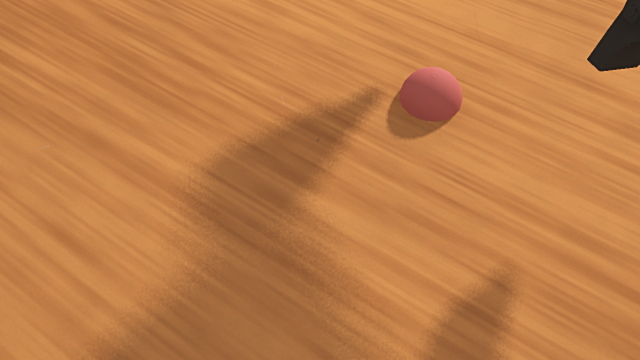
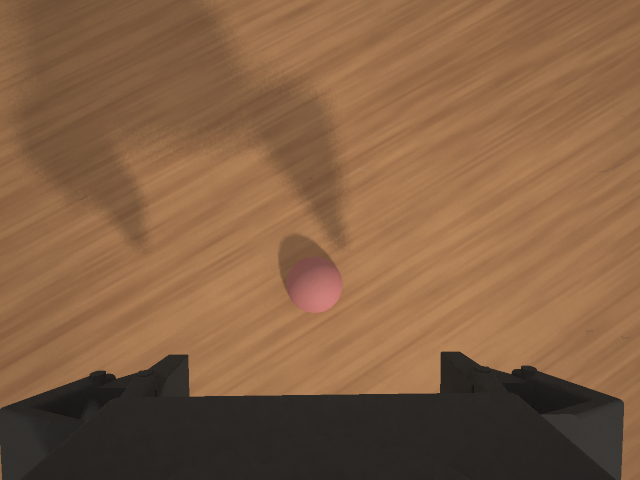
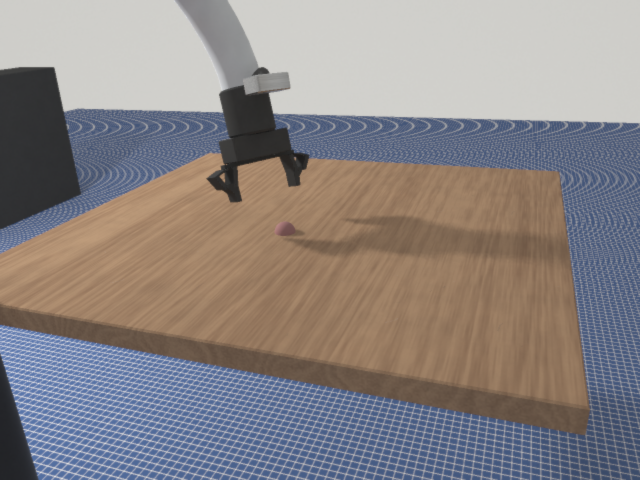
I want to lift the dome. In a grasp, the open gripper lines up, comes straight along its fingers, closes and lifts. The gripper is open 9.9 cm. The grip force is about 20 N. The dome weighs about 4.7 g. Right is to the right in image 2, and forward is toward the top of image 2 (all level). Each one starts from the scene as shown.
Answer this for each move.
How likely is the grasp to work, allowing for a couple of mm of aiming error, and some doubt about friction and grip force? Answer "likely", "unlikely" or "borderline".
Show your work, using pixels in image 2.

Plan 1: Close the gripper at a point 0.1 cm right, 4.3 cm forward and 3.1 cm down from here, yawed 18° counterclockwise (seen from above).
Open fingertips: (222, 311) and (409, 249)
Their height above the table: 1.9 cm
Way in: clear.
Between the pads: nothing. They close 0.3 cm short of it.
Answer: unlikely

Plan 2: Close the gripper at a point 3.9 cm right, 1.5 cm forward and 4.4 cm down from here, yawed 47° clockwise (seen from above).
Open fingertips: (323, 267) and (458, 409)
Their height above the table: 0.6 cm
Way in: a finger hits the dome at (306, 282).
Answer: unlikely
